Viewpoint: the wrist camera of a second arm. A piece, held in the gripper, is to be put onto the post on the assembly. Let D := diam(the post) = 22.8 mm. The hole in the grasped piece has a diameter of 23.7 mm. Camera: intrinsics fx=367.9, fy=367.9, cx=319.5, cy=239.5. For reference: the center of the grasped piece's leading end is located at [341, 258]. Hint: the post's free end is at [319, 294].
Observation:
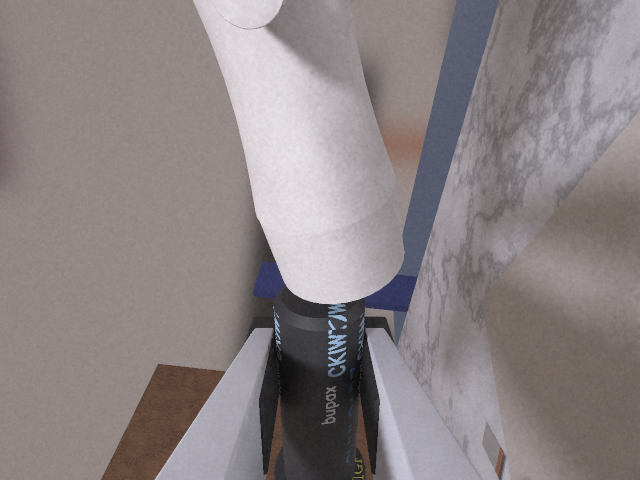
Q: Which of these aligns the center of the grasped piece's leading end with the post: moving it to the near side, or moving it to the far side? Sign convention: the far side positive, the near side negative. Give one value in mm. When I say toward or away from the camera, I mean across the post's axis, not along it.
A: 0.2
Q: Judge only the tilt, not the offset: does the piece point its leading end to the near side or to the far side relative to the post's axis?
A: far side
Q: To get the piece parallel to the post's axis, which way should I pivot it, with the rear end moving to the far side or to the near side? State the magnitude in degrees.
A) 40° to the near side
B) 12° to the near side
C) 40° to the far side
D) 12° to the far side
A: D
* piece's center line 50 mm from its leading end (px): [278, 16]
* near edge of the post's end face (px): [318, 318]
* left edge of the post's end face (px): [281, 293]
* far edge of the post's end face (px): [320, 274]
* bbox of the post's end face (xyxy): [281, 275, 357, 317]
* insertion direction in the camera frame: [0.00, 0.90, 0.43]
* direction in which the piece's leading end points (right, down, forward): [0.23, 0.78, 0.58]
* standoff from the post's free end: 10.3 mm
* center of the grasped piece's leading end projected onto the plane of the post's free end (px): [340, 295]
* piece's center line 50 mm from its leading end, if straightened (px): [348, 7]
